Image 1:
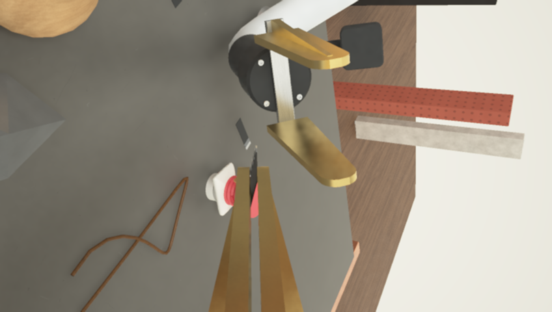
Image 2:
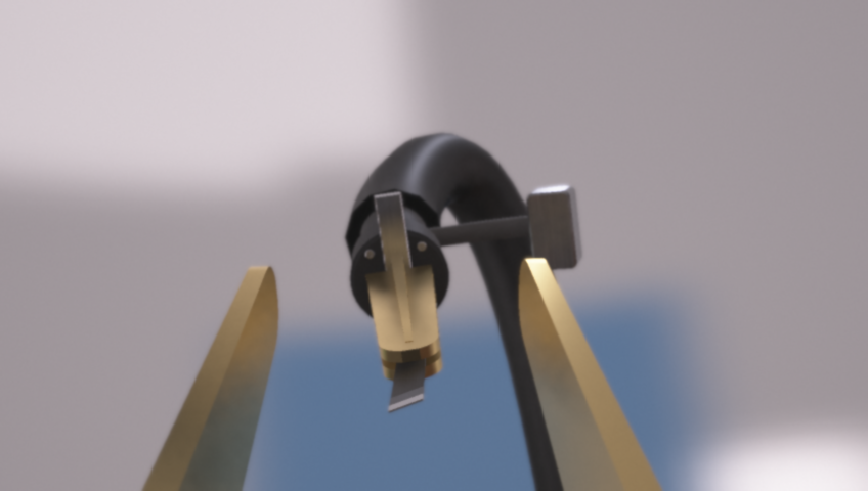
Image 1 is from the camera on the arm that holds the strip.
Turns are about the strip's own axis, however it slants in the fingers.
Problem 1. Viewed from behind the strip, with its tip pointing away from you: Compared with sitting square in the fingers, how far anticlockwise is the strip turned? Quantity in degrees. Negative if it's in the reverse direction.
-14

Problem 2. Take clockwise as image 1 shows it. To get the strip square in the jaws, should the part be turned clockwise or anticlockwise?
Anticlockwise
